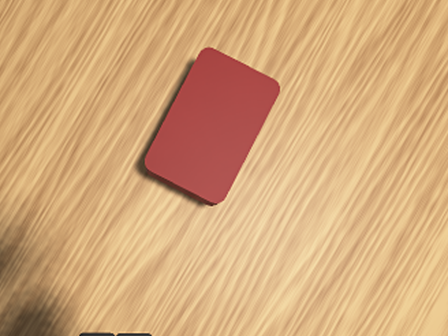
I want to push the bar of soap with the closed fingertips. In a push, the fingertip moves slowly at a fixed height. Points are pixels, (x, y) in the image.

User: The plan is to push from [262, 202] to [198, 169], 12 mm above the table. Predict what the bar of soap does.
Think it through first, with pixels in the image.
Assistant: In the image, it goes mostly left.
The center of mass is at [210, 129].
The push's line passes below the center of mass.
Pushing left, below the center of mass, turns it clockwise.
Answer: It slides, and turns clockwise by about 30° (seen from above).
